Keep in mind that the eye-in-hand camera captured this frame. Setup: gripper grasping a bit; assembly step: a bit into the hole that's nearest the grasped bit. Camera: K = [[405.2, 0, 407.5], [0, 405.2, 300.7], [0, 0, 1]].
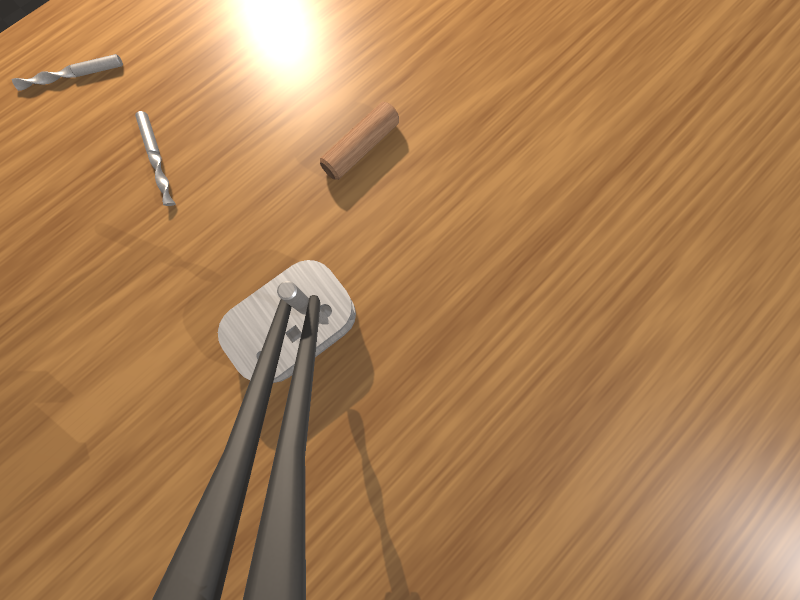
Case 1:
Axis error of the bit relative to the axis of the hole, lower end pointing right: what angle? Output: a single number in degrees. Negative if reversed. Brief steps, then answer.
Lower end at (322, 321)
50 mm back along its center line: (295, 297)
If it were straight, that would be at (295, 297)
The difference has a component of 0.4 px left
At about 2.83 px/mm, that's 0.4 / 2.83 = 0.1 mm
Its top leans asin(0.1 / 50) = 0° that way
So: 0
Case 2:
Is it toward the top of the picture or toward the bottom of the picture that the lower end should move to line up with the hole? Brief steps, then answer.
Lower end at (322, 321), hole at (324, 311)
Gap along the axis ≈ 5.9 mm
Pushed straight in, it lands at (324, 323)
Its miss has a component of 12.1 px toward the bottom of the picture
Scale that way ≈ 2.01 px/mm
Offset = 12.1 / 2.01 = 6.0 mm
So: up
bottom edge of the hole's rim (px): (324, 318)
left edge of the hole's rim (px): (317, 311)
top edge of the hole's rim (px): (325, 304)
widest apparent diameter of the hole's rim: 14 px
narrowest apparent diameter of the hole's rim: 14 px
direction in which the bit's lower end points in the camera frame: [-0.02, 0.21, 0.98]
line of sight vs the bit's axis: 14 degrees
